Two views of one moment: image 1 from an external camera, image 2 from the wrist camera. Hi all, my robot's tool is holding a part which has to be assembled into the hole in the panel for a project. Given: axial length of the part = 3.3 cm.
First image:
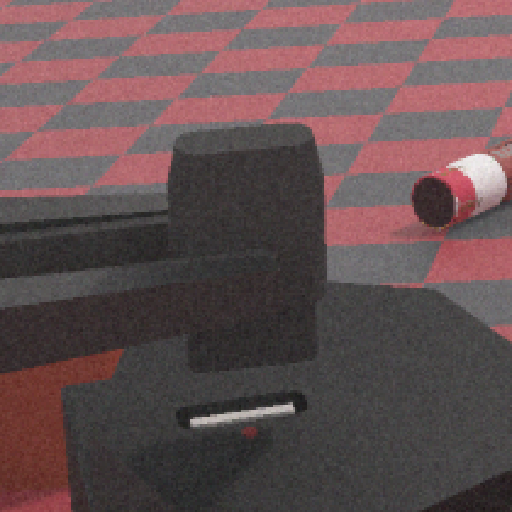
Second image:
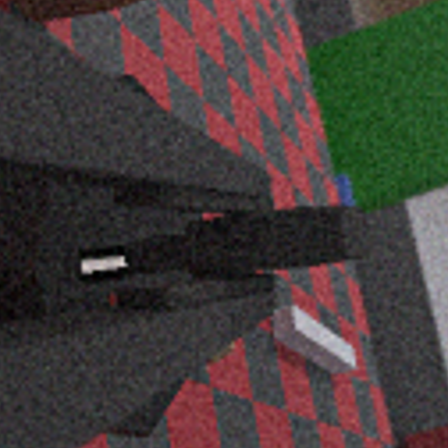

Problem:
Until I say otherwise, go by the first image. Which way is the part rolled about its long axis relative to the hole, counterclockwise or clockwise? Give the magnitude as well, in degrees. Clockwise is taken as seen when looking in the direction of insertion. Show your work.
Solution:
Across its leading end, its midline runs from (187, 365) to (316, 351)
Matched to the hole, that would run from (187, 366) to (316, 350)
So it's rolled about 2° clockwise
=> 2 deg clockwise

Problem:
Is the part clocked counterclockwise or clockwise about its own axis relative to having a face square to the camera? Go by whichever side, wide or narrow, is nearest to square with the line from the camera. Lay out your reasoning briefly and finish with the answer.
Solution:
Across its leading end, its midline runs from (187, 365) to (316, 351)
Square to the camera, that would run from (186, 361) to (317, 356)
So it's rolled about 8° counterclockwise
=> counterclockwise

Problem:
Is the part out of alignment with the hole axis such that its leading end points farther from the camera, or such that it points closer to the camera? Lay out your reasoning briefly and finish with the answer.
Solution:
Leading end at (252, 358)
30 mm back along its center line: (244, 156)
If it were straight, that would be at (242, 165)
The difference has a component of 10.0 px farther from the camera
At about 3.78 px/mm, that's 10.0 / 3.78 = 2.6 mm
Its rear end leans asin(2.6 / 30) = 5° that way, so its leading end points closer to the camera
=> closer

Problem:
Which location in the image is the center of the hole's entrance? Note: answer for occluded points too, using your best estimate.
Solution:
(241, 409)

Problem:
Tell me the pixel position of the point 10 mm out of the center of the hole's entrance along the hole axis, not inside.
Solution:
(238, 347)

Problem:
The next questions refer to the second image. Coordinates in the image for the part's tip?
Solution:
(154, 256)

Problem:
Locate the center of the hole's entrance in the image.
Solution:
(108, 264)

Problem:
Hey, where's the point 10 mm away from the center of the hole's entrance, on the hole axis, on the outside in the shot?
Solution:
(165, 263)

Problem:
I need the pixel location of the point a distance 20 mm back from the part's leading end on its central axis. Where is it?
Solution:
(275, 241)

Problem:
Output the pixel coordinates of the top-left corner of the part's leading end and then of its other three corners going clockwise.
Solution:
(127, 239), (175, 238), (178, 270), (131, 275)

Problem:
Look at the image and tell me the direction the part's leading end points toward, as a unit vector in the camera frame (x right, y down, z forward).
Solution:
[-0.95, 0.11, 0.29]

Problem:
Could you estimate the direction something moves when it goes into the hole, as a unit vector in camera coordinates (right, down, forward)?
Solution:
[-0.95, 0.02, 0.32]

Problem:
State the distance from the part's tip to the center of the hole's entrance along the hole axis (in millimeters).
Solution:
7.3

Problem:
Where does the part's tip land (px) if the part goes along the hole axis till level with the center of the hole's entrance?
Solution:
(114, 256)

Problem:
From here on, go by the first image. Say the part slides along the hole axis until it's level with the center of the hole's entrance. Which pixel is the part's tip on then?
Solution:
(254, 403)
